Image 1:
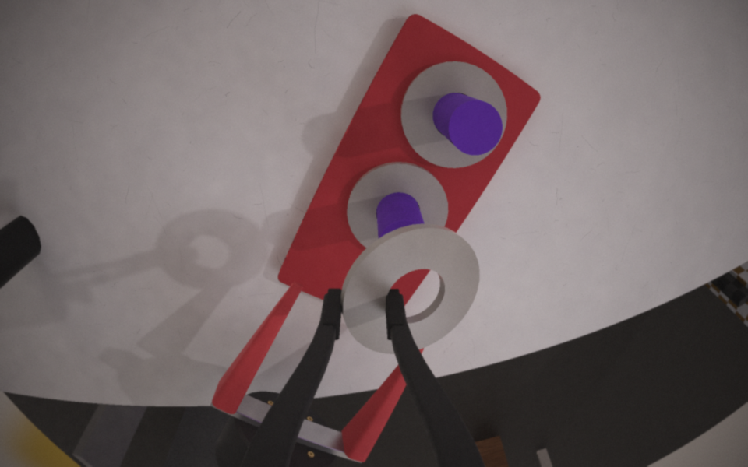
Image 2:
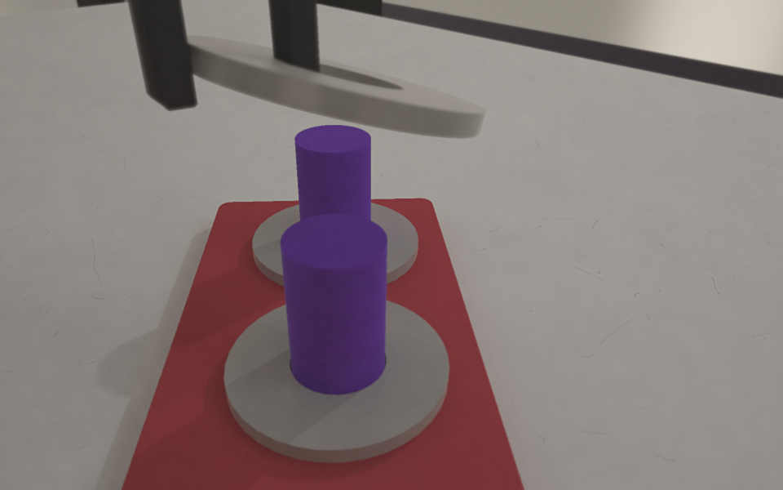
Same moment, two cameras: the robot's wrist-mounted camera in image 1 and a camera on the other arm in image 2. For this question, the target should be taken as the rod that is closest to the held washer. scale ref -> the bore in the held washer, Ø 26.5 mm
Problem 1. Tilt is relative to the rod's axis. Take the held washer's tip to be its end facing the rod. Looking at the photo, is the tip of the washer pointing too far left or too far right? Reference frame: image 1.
It's pointing too far left.

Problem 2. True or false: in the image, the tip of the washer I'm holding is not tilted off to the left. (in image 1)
False

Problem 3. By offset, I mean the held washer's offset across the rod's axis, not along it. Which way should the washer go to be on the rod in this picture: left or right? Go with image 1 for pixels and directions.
right

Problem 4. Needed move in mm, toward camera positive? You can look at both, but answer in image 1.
2.9 mm

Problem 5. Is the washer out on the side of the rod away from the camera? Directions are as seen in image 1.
Yes

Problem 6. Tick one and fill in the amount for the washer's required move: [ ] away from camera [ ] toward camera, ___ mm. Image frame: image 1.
Toward camera, 2.9 mm
